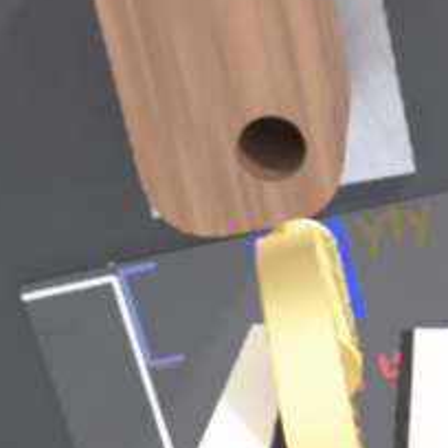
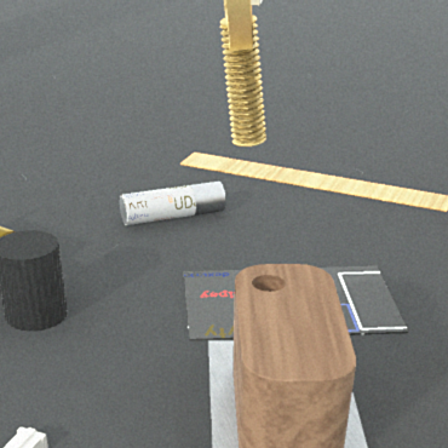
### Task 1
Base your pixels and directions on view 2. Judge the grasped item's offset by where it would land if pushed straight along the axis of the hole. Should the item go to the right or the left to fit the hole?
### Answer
It should go to the right.
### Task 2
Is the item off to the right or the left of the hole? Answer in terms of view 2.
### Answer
It's off to the left.
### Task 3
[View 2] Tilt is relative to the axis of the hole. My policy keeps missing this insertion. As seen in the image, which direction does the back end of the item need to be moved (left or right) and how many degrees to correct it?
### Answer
Right, 7 degrees
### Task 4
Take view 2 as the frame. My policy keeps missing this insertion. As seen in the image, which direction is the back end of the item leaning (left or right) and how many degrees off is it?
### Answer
Left, 7 degrees
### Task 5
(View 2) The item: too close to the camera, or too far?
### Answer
Too close
